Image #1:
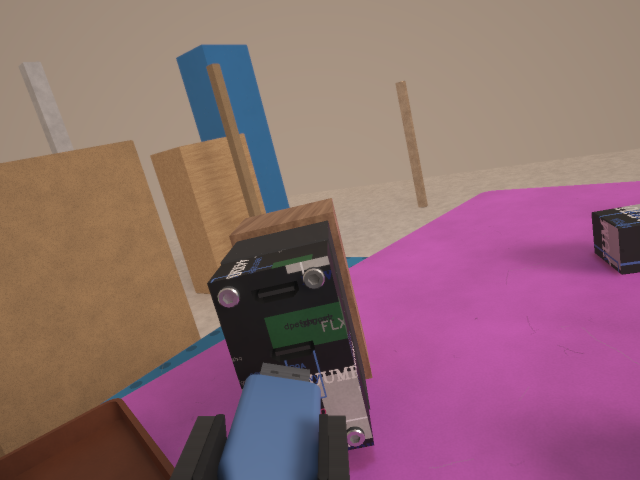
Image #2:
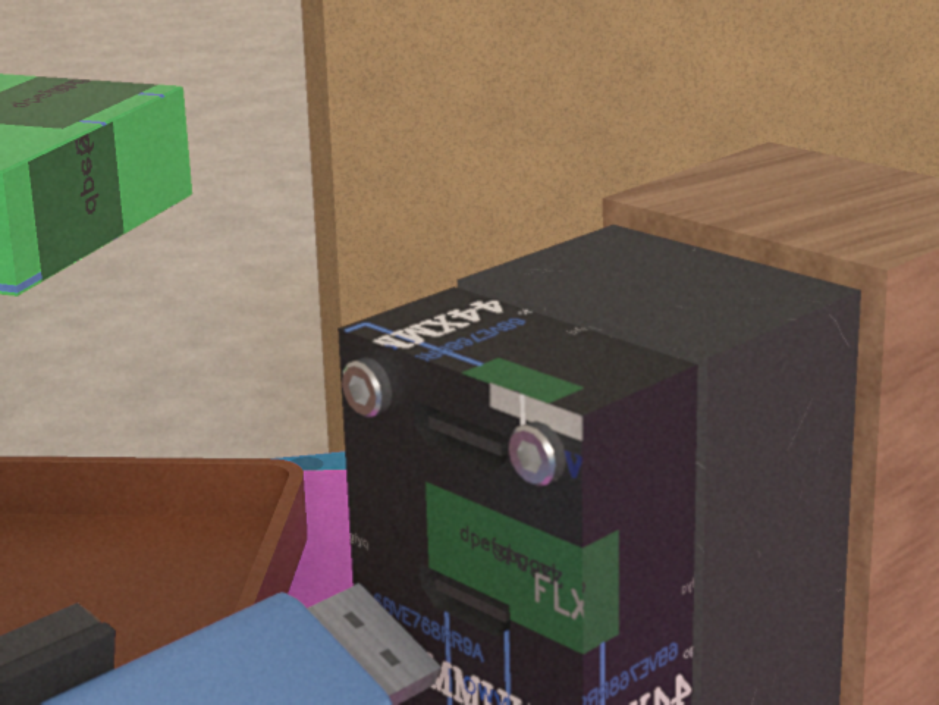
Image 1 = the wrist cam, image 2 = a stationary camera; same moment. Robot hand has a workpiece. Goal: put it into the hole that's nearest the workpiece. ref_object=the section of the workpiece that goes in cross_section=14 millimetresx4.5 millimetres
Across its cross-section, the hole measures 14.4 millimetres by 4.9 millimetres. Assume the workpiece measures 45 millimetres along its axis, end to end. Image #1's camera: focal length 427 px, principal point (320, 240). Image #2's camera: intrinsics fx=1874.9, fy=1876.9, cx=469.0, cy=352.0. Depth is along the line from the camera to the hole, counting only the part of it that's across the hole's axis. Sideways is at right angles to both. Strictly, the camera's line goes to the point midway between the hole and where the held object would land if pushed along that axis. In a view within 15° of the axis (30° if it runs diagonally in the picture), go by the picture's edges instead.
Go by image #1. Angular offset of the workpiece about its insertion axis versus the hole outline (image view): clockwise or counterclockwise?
clockwise
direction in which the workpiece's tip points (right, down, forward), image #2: [0.71, -0.28, 0.64]
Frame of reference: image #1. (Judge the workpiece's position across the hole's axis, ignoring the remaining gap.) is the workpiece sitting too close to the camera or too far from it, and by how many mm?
too far from the camera, 2.0 mm
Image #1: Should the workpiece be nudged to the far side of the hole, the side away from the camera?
No
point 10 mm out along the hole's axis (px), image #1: (290, 369)
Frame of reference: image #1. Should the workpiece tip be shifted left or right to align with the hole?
right
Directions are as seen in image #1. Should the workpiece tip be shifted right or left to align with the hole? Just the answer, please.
right
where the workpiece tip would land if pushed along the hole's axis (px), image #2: (453, 608)
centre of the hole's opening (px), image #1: (292, 351)
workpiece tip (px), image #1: (285, 372)
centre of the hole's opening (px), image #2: (464, 602)
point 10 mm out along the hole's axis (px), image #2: (398, 636)
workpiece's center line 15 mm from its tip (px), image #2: (290, 691)
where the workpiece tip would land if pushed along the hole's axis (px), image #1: (288, 356)
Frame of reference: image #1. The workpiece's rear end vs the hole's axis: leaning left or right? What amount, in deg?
0.0 deg
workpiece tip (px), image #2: (396, 637)
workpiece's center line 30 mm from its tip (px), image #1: (273, 445)
